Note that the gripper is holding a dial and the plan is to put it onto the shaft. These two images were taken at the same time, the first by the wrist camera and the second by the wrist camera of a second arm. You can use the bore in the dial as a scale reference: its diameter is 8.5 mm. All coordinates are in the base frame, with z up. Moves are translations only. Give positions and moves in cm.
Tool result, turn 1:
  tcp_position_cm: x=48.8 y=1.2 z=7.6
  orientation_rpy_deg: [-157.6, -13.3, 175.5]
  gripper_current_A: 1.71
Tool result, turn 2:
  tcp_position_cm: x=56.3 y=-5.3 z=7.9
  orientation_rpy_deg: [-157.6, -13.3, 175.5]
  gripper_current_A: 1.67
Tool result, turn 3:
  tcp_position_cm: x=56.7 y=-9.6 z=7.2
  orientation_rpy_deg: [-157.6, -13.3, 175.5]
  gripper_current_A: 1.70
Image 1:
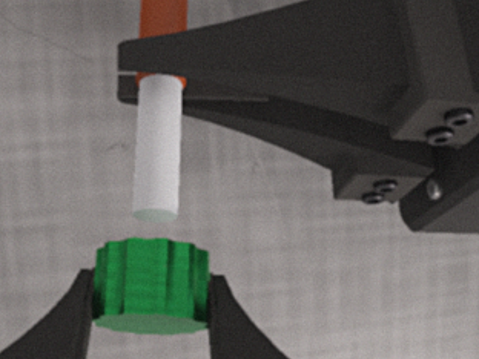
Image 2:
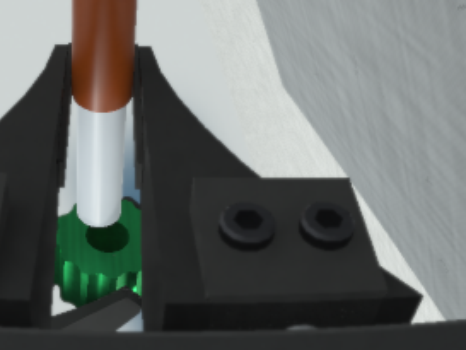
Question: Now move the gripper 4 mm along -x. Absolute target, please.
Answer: x=56.3 y=-9.6 z=7.2
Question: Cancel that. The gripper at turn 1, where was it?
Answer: x=48.8 y=1.2 z=7.6
